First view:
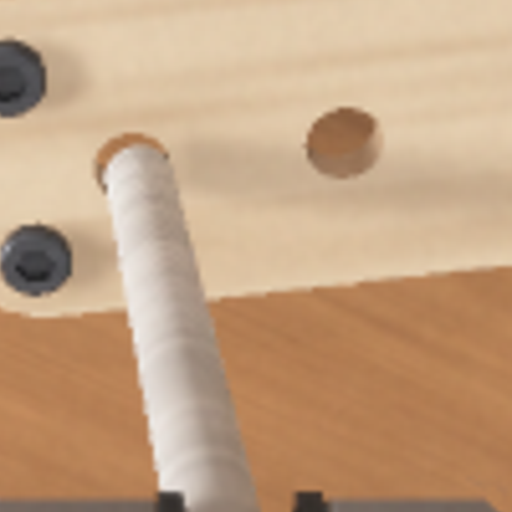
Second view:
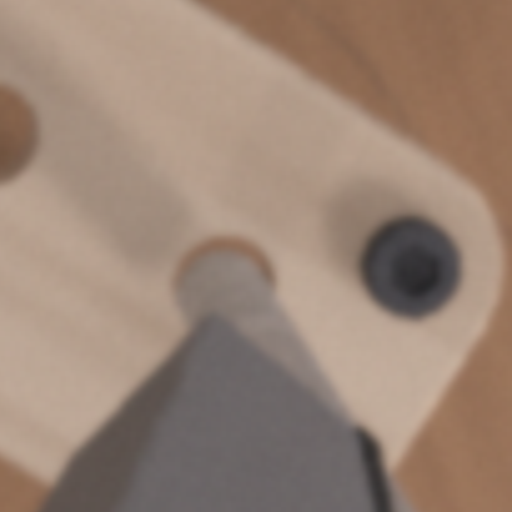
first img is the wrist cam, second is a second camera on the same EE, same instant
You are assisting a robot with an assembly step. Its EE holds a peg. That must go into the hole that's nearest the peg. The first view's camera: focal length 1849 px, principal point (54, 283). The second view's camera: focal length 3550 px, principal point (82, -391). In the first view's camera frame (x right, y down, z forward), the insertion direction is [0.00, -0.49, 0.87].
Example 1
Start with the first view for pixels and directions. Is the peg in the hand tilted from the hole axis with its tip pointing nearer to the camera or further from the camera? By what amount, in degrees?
Further, 1 degree
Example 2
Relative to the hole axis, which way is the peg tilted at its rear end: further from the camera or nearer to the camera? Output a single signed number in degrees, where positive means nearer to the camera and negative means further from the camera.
+1
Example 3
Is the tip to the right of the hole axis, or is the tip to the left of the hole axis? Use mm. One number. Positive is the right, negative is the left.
+0.4
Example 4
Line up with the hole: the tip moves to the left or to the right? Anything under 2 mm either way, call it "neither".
neither
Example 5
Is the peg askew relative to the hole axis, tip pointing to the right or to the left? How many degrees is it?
Left, 3 degrees
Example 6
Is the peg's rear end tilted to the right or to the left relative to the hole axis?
Right
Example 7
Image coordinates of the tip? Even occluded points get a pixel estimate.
(139, 176)
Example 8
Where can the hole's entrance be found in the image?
(132, 168)
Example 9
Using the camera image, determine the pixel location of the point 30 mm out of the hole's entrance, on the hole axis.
(151, 397)
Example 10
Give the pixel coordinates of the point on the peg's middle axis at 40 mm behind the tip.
(210, 502)
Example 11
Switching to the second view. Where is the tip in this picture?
(221, 295)
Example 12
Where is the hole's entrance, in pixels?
(224, 286)
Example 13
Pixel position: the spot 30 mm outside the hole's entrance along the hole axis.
(347, 441)
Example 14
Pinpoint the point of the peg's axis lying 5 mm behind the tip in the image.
(234, 317)
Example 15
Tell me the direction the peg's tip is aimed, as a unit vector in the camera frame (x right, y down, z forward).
[-0.09, -0.03, 1.00]
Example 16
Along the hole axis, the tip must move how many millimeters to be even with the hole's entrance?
2.1 mm
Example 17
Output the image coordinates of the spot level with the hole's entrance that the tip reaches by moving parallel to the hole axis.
(214, 286)
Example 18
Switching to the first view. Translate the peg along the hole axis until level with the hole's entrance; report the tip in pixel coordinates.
(138, 163)
